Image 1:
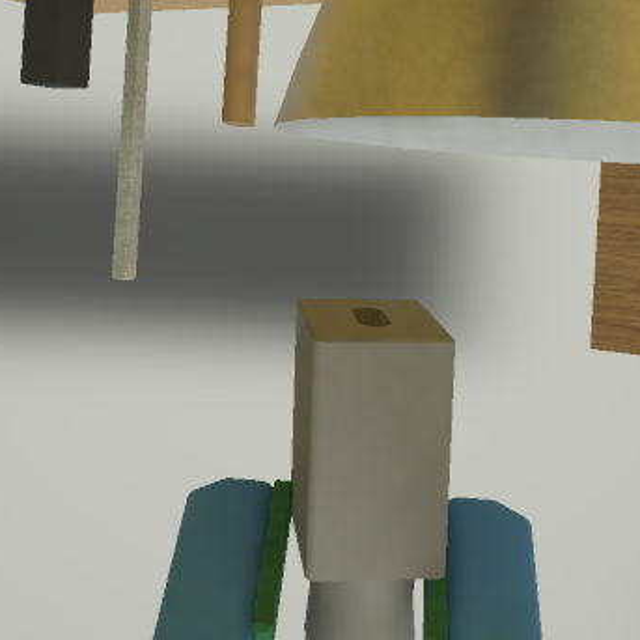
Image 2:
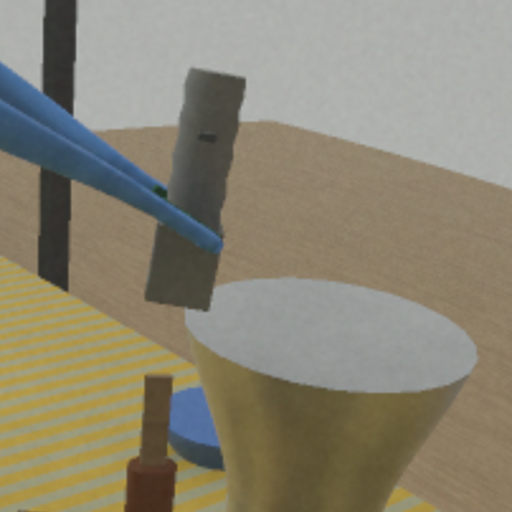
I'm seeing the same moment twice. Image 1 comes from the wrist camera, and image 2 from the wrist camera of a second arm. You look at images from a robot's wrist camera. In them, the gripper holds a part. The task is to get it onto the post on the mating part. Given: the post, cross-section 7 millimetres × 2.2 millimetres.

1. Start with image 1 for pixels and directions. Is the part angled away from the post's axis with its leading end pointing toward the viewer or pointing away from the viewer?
Toward
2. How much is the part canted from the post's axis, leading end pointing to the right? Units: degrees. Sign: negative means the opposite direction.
-2
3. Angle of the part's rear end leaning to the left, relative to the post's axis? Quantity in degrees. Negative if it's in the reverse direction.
-2
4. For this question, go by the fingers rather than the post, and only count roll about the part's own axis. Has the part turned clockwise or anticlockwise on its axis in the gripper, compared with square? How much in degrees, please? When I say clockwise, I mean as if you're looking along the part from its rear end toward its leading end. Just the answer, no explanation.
9° clockwise
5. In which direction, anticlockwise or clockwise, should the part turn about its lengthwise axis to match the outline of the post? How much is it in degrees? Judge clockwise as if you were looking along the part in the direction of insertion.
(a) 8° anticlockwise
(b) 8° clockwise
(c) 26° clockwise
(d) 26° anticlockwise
a
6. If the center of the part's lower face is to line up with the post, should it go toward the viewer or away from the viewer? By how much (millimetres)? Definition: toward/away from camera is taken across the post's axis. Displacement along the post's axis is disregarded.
4 mm toward
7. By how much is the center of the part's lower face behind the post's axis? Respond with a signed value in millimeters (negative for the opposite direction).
4
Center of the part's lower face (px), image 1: (370, 316)
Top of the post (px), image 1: (238, 124)
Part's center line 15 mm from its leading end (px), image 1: (364, 487)
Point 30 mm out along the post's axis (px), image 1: (216, 491)
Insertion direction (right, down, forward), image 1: [0.06, -1.00, 0.01]
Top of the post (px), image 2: (159, 375)
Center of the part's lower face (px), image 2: (176, 299)
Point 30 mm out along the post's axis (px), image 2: (167, 258)
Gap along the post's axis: 15 mm
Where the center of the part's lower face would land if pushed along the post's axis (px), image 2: (172, 356)
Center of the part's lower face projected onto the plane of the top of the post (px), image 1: (381, 135)
